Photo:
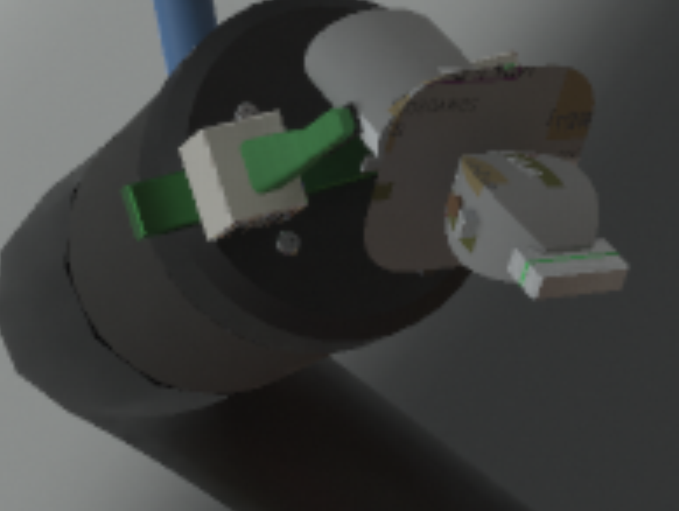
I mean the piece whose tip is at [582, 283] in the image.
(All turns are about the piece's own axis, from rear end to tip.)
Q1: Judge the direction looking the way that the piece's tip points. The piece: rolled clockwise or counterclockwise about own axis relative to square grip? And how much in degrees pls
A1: counterclockwise, 12°

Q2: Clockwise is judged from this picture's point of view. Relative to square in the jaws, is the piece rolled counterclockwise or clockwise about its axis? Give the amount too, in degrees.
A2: clockwise, 12°

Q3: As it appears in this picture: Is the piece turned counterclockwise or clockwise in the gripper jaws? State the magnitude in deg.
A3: clockwise, 12°

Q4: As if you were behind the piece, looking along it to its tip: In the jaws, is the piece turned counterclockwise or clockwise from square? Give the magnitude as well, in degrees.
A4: counterclockwise, 12°
